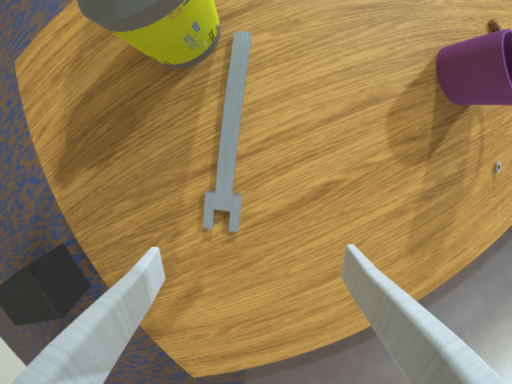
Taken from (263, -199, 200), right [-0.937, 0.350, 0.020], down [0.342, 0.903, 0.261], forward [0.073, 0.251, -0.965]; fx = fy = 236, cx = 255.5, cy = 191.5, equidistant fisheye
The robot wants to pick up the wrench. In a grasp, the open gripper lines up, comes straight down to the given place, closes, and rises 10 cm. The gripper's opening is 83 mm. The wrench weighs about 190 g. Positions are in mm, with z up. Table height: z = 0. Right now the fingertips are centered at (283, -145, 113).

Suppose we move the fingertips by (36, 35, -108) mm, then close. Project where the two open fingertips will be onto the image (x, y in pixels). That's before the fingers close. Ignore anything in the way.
(186, 243) and (274, 243)

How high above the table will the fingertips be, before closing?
5 mm

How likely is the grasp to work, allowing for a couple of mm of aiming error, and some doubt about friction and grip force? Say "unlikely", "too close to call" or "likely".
unlikely

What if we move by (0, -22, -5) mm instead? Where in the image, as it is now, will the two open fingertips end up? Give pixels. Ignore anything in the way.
(143, 218) and (329, 217)

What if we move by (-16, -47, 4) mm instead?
(139, 156) and (356, 153)
